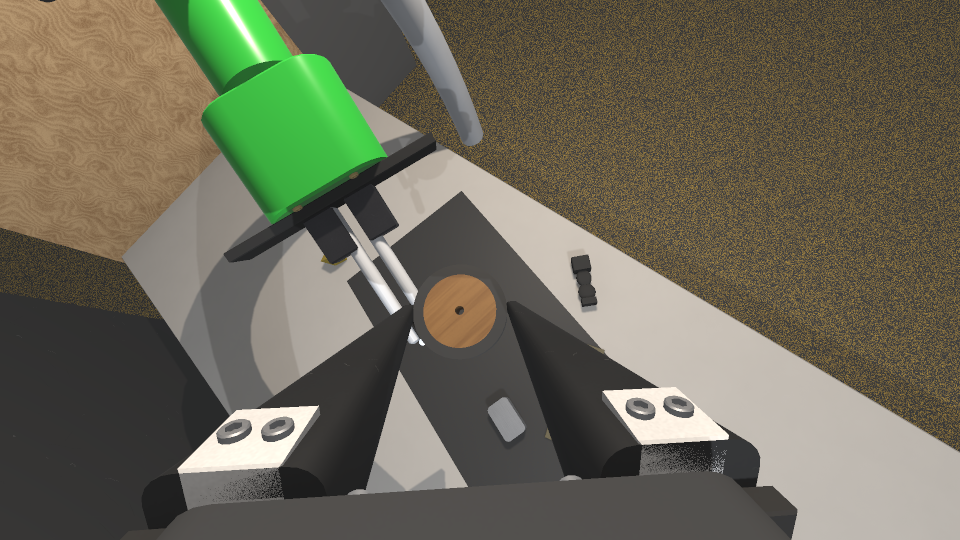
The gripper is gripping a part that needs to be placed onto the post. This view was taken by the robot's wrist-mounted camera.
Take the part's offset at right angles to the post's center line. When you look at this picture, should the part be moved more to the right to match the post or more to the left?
left
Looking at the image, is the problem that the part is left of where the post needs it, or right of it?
It's right of it.
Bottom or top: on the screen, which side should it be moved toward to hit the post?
bottom
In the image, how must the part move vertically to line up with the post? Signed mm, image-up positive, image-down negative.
-17.4 mm
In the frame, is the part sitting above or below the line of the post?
Above
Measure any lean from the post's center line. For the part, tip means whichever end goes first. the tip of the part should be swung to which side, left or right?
left
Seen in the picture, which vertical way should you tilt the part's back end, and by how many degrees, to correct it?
Down, 17°
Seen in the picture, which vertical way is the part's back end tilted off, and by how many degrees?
Up, 17°
